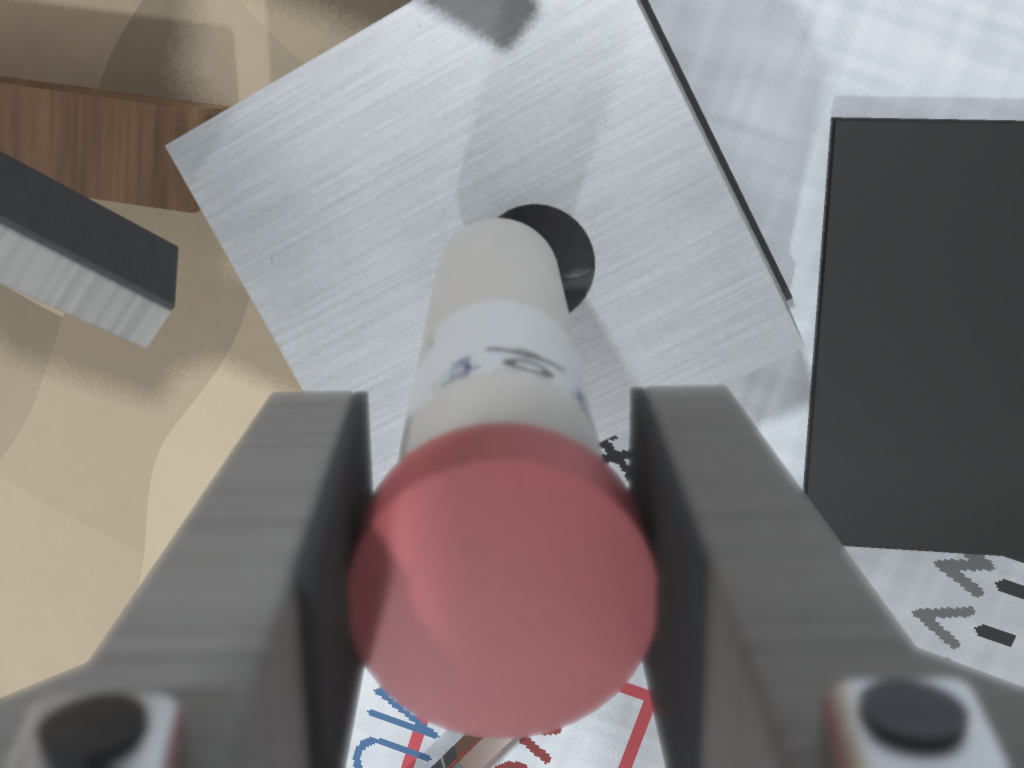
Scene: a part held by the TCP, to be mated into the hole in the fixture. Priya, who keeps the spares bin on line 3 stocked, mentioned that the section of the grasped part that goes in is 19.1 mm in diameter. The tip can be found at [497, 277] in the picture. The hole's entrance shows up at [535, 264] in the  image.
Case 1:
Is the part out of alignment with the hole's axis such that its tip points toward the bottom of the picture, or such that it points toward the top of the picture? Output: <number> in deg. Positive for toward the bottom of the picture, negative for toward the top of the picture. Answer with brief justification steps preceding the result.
Tip at [497, 277]
50 mm back along its center line: [499, 376]
If it were straight, that would be at [431, 346]
The difference has a component of 28.5 px toward the bottom of the picture
At about 8.4 px/mm, that's 28.5 / 8.4 = 3.4 mm
Its back end leans asin(3.4 / 50) = 4° that way, so its tip points toward the top of the picture
Answer: -4

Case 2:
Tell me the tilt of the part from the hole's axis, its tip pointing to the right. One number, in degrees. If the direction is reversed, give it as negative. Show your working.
Tip at [497, 277]
50 mm back along its center line: [499, 376]
If it were straight, that would be at [431, 346]
The difference has a component of 66.7 px to the right
At about 8.5 px/mm, that's 66.7 / 8.5 = 7.8 mm
Its back end leans asin(7.8 / 50) = 9° that way, so its tip points to the left
Answer: -9

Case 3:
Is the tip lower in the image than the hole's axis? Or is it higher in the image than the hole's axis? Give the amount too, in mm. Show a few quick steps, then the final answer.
Tip at [497, 277], hole at [535, 264]
Gap along the axis ≈ 11.9 mm
Pushed straight in, it lands at [508, 266]
Its miss has a component of 2.7 px toward the bottom of the picture
Scale that way ≈ 6.05 px/mm
Offset = 2.7 / 6.05 = 0.4 mm
Answer: 0.4 mm lower

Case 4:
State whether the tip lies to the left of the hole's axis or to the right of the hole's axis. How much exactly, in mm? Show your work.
Tip at [497, 277], hole at [535, 264]
Gap along the axis ≈ 11.9 mm
Pushed straight in, it lands at [508, 266]
Its miss has a component of 26.6 px to the left
Scale that way ≈ 6.04 px/mm
Offset = 26.6 / 6.04 = 4.4 mm
Answer: 4.4 mm left

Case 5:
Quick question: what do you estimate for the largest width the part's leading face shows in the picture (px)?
110

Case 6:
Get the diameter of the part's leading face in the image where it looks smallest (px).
107

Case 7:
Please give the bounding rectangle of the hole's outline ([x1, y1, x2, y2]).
[476, 204, 595, 322]

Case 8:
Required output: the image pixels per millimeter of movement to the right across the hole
6.1

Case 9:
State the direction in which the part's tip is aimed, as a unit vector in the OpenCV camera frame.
[-0.01, -0.31, 0.95]

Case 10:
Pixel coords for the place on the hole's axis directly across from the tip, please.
[525, 275]
